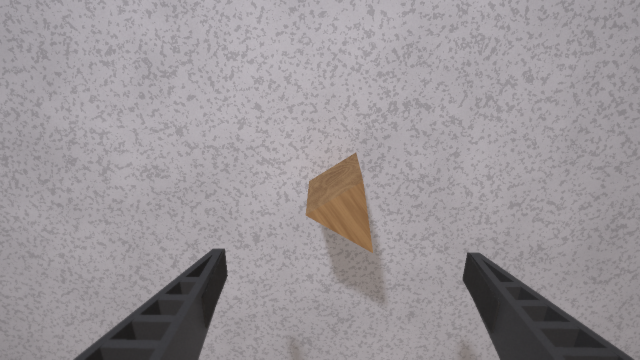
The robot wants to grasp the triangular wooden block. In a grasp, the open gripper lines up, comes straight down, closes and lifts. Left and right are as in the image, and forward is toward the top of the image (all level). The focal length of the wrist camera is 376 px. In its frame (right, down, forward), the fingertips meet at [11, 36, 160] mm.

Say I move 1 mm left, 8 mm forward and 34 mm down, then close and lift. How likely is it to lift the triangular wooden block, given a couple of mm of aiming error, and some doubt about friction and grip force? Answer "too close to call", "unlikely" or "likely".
likely

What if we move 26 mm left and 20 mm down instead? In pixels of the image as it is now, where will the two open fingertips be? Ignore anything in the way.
[182, 236] and [395, 240]

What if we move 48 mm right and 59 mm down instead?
[335, 202] and [513, 204]

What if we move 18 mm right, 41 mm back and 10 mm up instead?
[271, 354] and [501, 358]
